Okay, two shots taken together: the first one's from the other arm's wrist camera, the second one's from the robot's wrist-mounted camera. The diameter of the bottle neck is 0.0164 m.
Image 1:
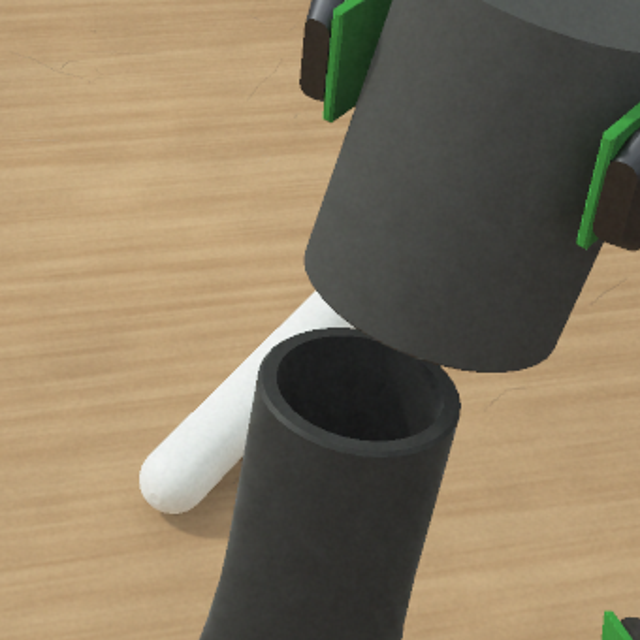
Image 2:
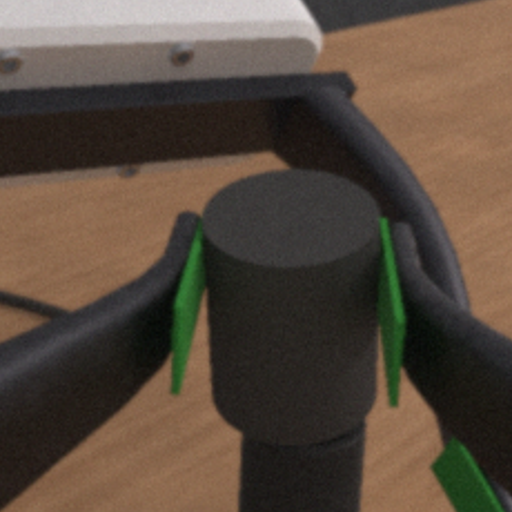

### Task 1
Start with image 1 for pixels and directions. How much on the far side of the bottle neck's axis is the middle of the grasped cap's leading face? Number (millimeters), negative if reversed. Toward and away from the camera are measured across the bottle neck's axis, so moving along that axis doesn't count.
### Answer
3.9
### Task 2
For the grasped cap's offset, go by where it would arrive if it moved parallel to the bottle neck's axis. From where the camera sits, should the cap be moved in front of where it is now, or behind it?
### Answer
in front
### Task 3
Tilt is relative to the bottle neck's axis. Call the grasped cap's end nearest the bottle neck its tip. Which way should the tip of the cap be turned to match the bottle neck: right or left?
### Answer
Right
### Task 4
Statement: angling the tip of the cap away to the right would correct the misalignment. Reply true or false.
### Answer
true
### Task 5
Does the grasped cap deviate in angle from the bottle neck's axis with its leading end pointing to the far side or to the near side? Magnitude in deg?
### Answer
6.7° to the near side
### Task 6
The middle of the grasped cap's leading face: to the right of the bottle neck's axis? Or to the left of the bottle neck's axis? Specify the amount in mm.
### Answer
3.7 mm right
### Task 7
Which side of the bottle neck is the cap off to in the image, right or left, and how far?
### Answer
Right, 3.7 mm
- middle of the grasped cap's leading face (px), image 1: [429, 297]
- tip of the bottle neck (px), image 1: [360, 386]
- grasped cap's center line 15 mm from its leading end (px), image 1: [498, 126]
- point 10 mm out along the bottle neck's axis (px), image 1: [383, 283]
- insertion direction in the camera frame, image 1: [-0.13, 0.76, 0.63]
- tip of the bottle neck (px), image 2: [304, 416]
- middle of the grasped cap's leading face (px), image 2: [294, 389]
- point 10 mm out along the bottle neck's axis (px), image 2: [308, 349]
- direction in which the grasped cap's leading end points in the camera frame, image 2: [0.02, 0.89, 0.46]
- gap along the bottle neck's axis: 7.1 mm
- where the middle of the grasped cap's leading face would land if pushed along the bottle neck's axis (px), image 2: [291, 438]
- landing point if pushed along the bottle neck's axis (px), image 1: [411, 369]
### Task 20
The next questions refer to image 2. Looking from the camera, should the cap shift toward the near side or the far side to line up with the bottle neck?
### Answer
Far side
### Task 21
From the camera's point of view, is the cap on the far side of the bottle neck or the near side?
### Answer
The near side
